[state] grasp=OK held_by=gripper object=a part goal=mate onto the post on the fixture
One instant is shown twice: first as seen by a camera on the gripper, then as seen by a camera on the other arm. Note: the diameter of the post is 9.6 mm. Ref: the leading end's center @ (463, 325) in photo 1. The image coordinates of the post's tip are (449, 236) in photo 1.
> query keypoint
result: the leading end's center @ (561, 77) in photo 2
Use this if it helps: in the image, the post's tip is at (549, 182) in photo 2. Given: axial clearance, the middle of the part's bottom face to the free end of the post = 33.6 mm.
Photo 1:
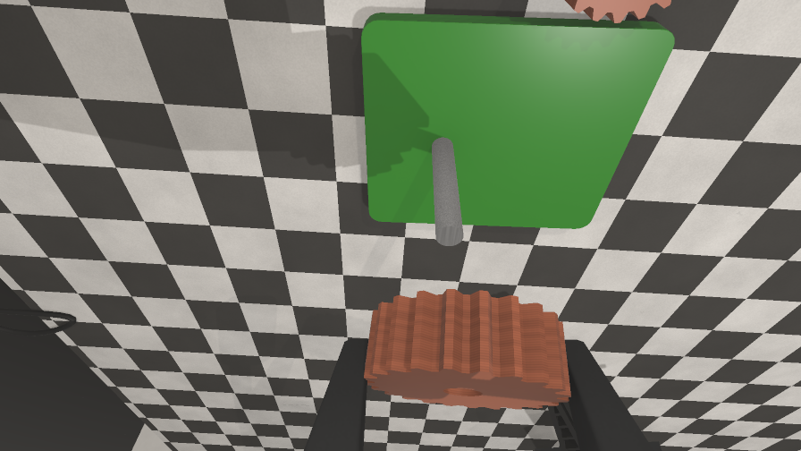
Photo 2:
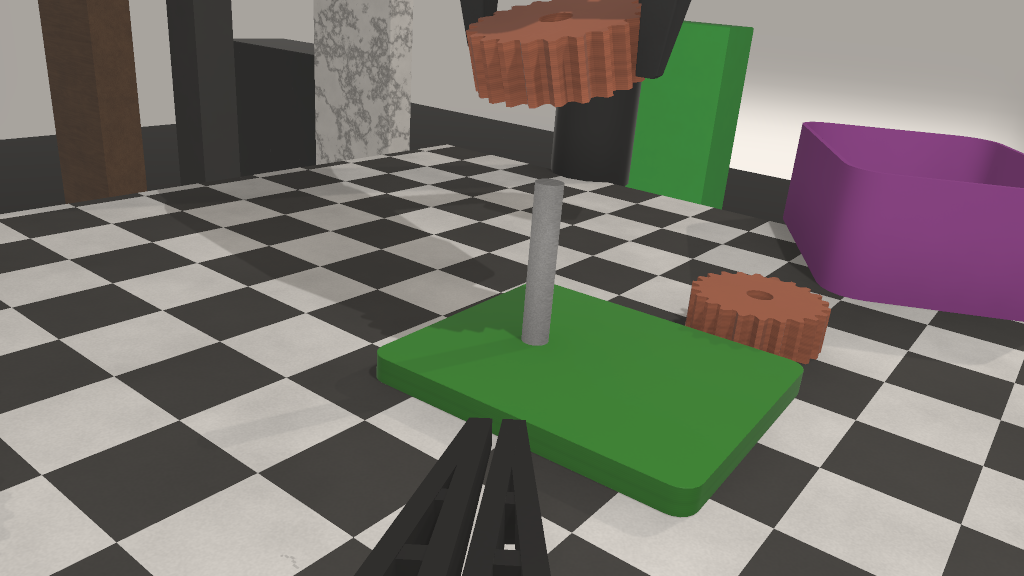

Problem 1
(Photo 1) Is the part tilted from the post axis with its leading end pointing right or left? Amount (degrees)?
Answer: Right, 6°

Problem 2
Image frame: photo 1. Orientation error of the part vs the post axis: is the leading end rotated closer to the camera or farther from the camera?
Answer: Closer

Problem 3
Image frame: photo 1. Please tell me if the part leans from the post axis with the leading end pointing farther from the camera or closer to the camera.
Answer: Closer

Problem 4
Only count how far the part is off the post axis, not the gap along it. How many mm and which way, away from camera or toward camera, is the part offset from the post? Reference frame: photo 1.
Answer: 3.0 mm away from the camera.

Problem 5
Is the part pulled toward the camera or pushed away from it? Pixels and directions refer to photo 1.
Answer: pushed

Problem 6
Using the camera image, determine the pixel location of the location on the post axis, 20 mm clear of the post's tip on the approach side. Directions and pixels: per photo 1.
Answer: (453, 282)

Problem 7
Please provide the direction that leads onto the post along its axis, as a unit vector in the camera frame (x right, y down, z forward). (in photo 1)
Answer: [0.03, -0.69, 0.73]

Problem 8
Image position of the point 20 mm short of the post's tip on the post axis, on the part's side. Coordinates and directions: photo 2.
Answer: (555, 120)

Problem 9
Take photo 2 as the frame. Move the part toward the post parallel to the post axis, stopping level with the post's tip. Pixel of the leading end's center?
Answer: (551, 184)

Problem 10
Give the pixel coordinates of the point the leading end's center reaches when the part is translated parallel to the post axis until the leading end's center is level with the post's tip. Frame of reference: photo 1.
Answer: (455, 242)

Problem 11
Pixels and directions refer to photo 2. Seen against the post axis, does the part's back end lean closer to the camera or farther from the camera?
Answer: Closer

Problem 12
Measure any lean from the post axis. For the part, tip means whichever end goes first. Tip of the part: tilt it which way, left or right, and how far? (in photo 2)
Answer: 11° to the left
